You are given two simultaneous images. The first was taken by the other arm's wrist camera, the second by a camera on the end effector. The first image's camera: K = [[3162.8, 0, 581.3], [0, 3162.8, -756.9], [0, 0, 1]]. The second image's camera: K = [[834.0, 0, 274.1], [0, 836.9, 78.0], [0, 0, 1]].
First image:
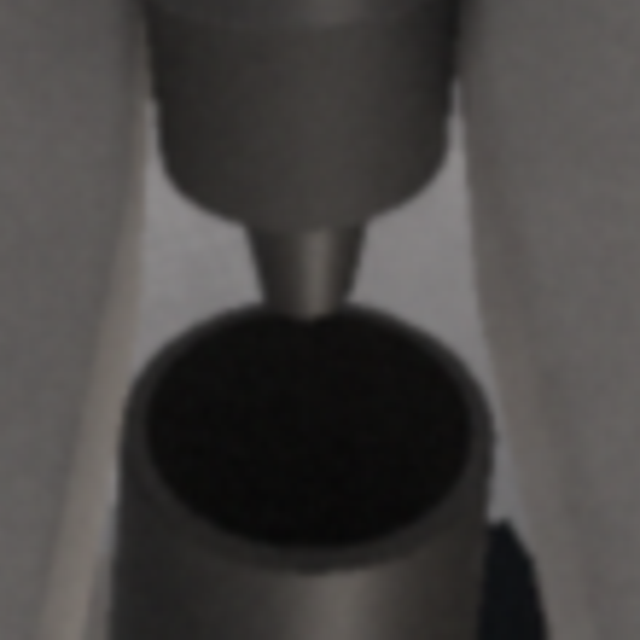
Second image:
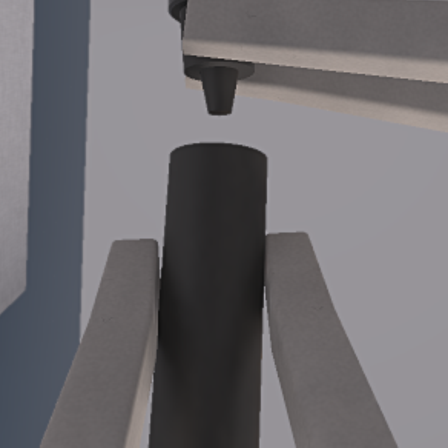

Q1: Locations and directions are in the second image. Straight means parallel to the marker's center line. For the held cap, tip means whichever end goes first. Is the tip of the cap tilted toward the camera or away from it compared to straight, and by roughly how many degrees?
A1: Away from the camera, 5°
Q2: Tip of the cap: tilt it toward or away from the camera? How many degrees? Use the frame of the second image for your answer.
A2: Toward, 5°
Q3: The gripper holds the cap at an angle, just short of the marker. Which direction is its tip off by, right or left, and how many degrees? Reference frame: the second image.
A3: Right, 4 degrees
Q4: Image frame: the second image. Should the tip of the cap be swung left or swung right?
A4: It should be swung left.
